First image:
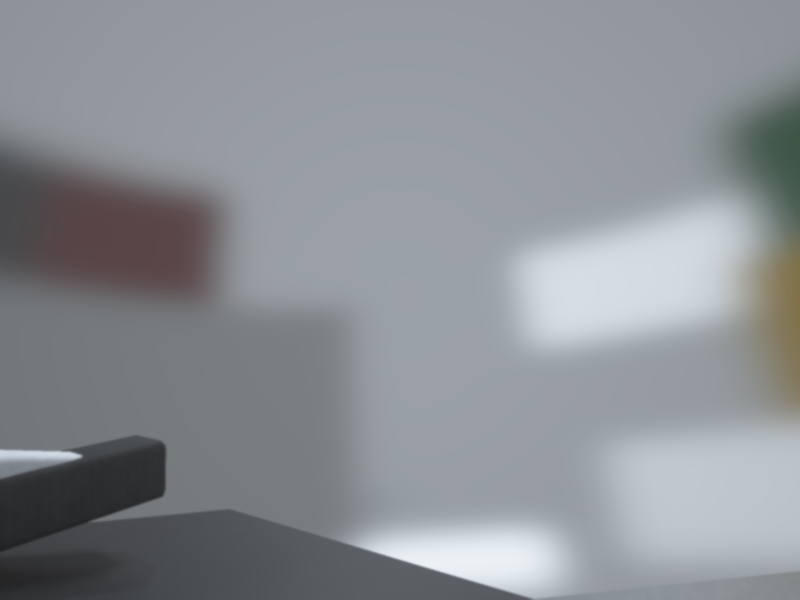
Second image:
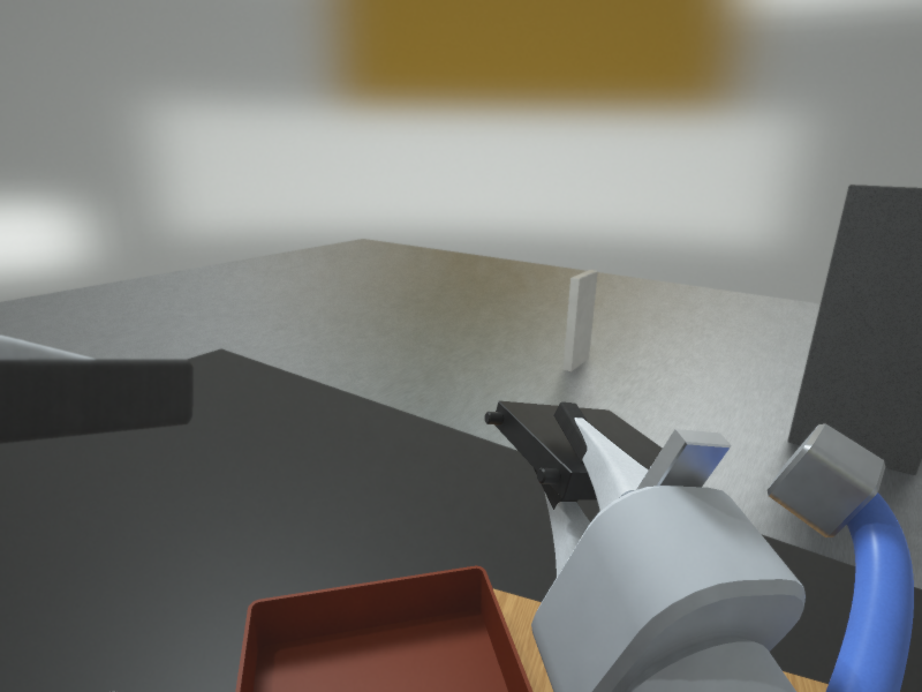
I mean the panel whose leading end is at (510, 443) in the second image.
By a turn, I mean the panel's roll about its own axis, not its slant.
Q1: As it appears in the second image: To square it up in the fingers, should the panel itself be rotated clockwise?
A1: yes
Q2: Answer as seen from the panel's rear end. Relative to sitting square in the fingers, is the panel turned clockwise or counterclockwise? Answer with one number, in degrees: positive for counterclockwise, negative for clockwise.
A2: -15.2
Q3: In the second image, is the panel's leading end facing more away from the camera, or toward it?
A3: toward
